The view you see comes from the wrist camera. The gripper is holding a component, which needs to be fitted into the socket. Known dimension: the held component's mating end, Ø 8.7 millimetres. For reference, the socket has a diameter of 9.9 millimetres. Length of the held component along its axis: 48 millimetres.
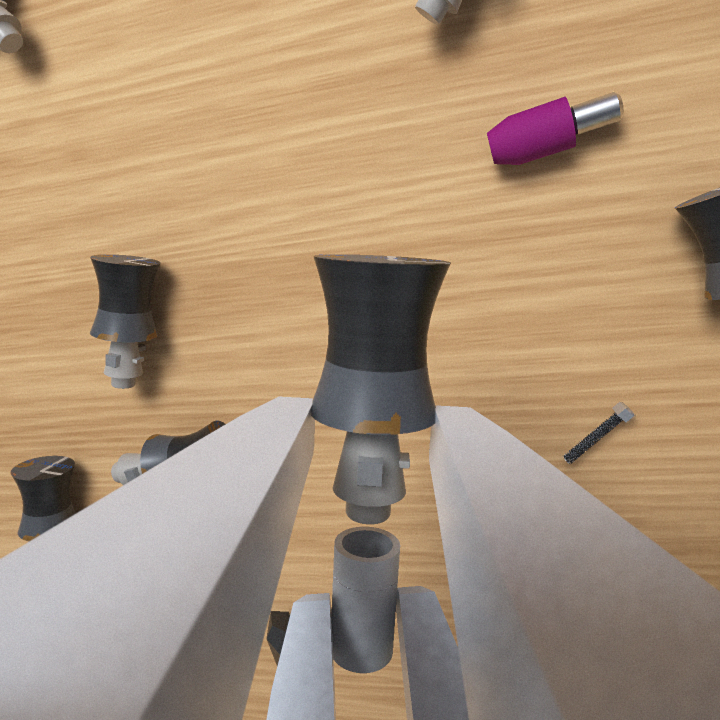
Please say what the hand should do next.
It's lined up and straight, so guide it straight in.
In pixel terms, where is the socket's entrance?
(367, 543)
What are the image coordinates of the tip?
(367, 513)
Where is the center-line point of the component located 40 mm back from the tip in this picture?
(379, 305)
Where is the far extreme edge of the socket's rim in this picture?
(368, 530)
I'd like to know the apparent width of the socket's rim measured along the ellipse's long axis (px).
51 px
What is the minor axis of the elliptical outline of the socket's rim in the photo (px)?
27 px
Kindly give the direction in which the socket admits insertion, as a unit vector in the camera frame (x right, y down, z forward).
[-0.05, 0.97, 0.23]
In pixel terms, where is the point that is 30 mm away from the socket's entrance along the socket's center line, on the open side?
(375, 394)
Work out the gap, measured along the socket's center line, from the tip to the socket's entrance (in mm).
6 mm
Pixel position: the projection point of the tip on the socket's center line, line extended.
(368, 513)
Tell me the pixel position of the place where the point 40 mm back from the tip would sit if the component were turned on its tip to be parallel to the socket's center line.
(379, 305)
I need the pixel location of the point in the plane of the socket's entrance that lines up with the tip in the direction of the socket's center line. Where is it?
(366, 543)
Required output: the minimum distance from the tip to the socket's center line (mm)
0 mm
